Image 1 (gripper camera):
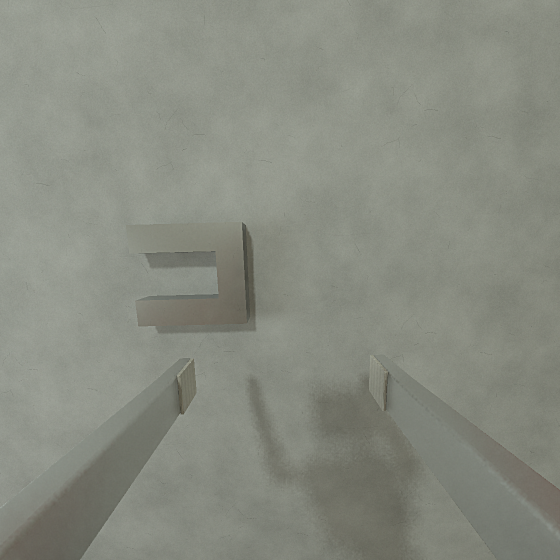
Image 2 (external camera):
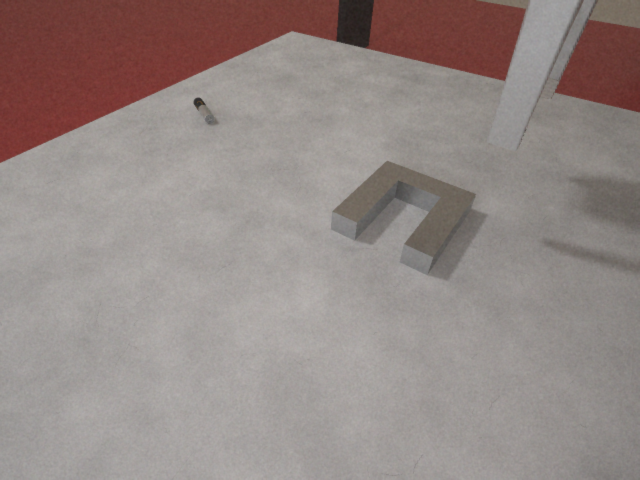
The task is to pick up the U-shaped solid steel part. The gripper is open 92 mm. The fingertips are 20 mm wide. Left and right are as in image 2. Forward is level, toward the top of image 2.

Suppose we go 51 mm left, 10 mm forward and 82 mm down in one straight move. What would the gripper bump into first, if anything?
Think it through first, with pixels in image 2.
Path of the gripper's tip: (522, 117) to (426, 196)
Height above the table: 75 mm to -7 mm
After 69 mm, a finger hits the U-shaped solid steel part at (434, 205).
Answer: The U-shaped solid steel part
